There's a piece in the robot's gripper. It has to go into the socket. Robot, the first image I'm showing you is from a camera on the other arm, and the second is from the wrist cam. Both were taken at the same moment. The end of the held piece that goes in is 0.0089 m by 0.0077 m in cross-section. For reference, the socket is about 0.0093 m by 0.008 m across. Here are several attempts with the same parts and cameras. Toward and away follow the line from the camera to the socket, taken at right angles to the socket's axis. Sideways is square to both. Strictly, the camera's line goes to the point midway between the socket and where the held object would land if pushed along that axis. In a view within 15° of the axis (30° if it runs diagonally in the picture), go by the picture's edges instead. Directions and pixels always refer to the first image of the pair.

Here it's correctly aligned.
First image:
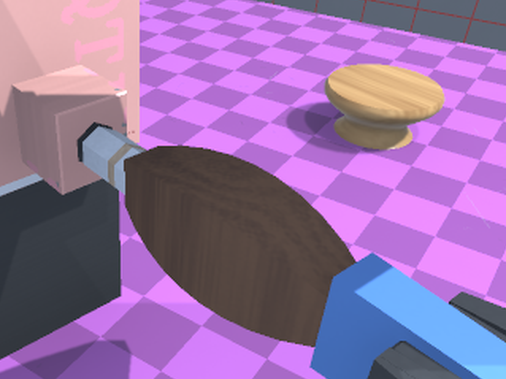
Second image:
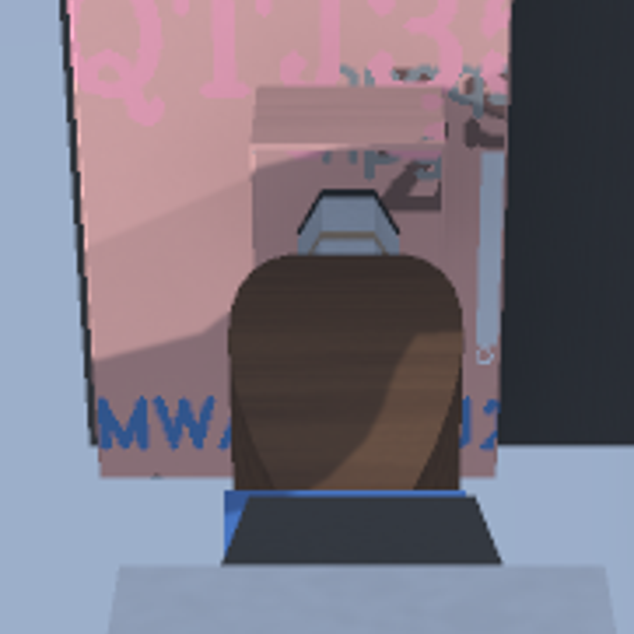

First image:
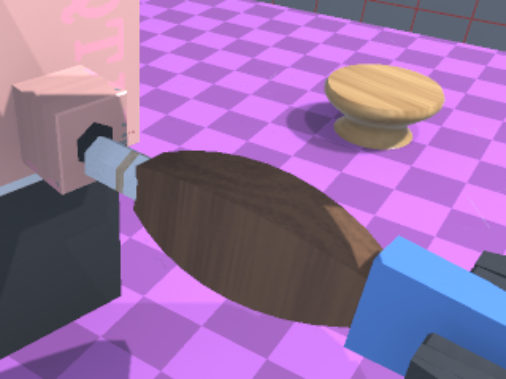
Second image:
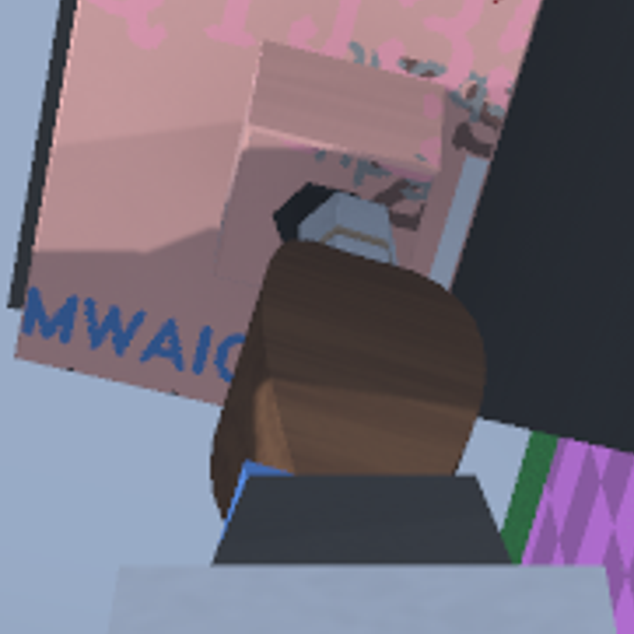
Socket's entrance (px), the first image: [95, 144]

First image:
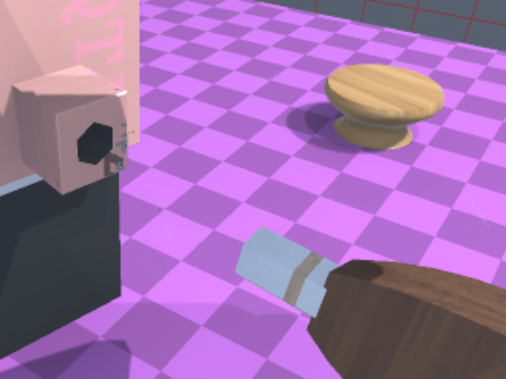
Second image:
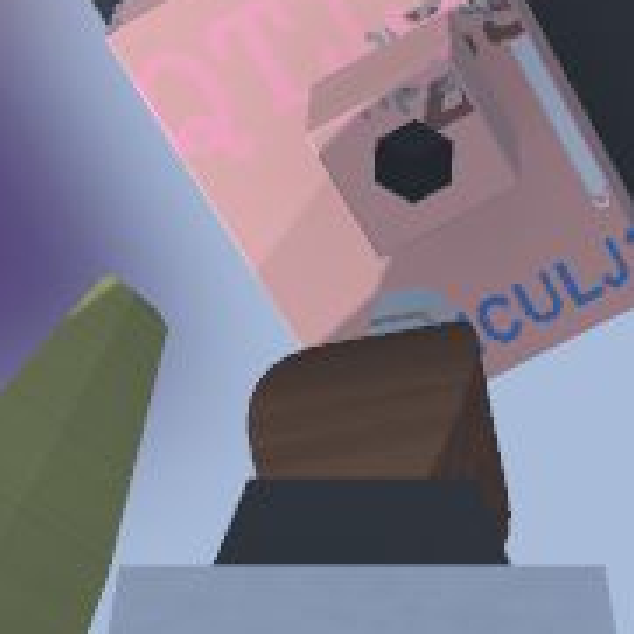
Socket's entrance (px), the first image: [95, 144]

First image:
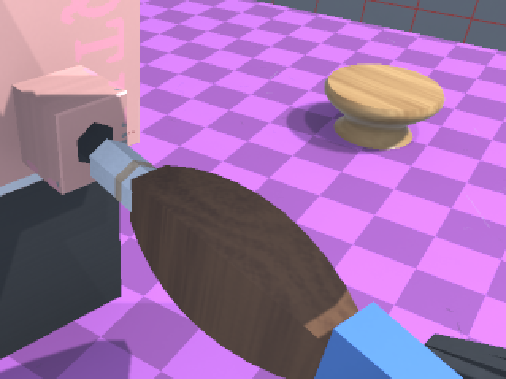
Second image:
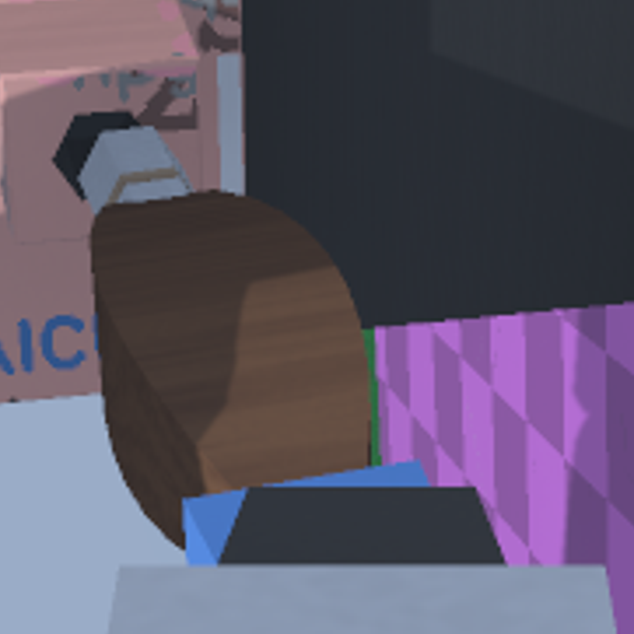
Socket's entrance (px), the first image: [95, 144]

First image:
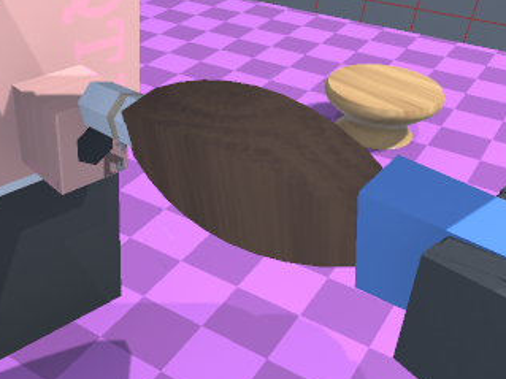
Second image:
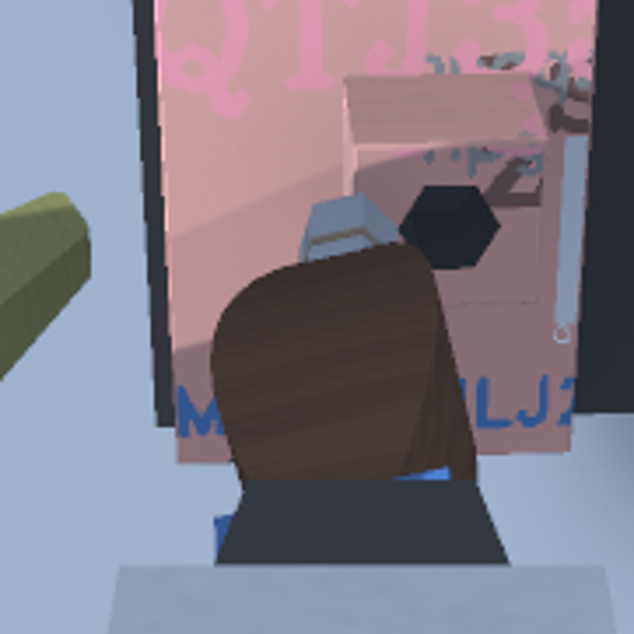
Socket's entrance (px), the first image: [95, 144]

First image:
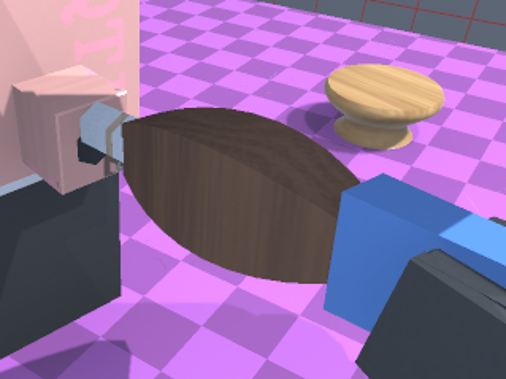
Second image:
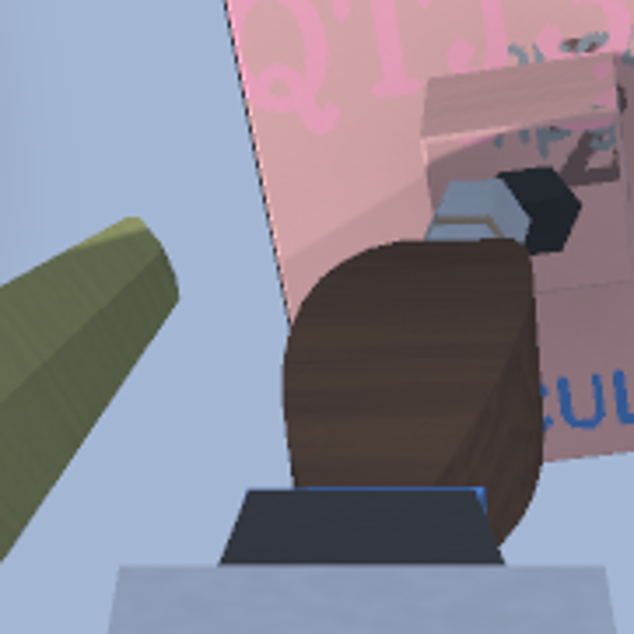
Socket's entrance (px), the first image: [95, 144]
